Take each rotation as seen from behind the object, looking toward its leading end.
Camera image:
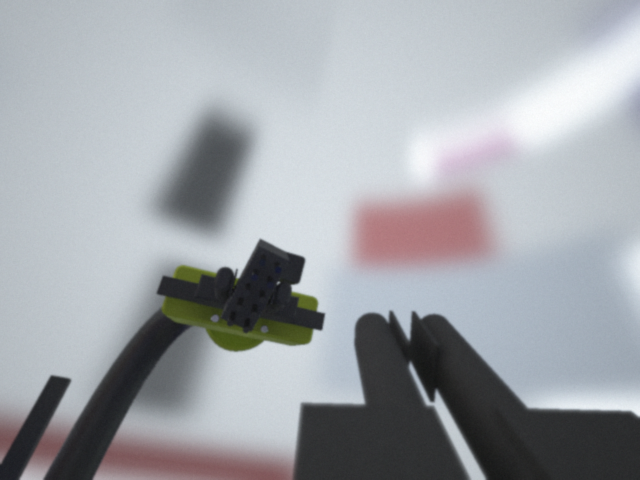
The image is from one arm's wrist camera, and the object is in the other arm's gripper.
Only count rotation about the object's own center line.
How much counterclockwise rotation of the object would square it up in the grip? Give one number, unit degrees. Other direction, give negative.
-12
